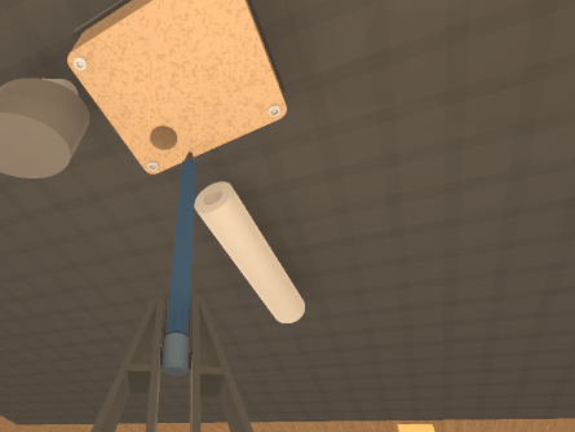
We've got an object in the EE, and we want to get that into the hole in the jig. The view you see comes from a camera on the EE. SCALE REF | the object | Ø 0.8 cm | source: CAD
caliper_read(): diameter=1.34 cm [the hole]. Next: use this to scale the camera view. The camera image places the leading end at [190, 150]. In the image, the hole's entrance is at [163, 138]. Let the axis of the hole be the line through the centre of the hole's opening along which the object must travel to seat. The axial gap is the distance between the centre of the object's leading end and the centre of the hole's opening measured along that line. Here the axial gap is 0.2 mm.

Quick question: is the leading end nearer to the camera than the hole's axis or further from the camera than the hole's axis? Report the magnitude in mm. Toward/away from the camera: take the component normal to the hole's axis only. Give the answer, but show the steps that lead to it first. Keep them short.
Leading end at [190, 150], hole at [163, 138]
Gap along the axis ≈ 0.2 mm
Pushed straight in, it lands at [190, 150]
Its miss has a component of 9.1 px further from the camera
Scale that way ≈ 1.75 px/mm
Offset = 9.1 / 1.75 = 5.2 mm
=> 5.2 mm further

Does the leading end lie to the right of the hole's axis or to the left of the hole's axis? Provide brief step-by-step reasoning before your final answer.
Leading end at [190, 150], hole at [163, 138]
Gap along the axis ≈ 0.2 mm
Pushed straight in, it lands at [190, 150]
Its miss has a component of 27.6 px to the right
Scale that way ≈ 2.01 px/mm
Offset = 27.6 / 2.01 = 13.7 mm
=> right

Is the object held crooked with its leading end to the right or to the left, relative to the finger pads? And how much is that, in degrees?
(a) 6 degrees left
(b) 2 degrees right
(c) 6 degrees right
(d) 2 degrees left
b

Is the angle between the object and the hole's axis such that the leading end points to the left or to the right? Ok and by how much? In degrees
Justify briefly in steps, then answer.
Leading end at [190, 150]
50 mm back along its center line: [185, 219]
If it were straight, that would be at [187, 217]
The difference has a component of 2.1 px to the left
At about 2.43 px/mm, that's 2.1 / 2.43 = 0.9 mm
Its rear end leans asin(0.9 / 50) = 1° that way, so its leading end points to the right
=> 1 degree right

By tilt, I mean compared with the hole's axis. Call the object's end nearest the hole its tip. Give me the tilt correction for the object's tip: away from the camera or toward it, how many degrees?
Away from the camera, 2°

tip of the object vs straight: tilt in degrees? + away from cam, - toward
-2°

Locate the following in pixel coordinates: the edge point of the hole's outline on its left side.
[150, 137]

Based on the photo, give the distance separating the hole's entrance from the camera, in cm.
20.0 cm

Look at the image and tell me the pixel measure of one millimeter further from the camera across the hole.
1.8

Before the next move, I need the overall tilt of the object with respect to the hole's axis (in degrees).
2
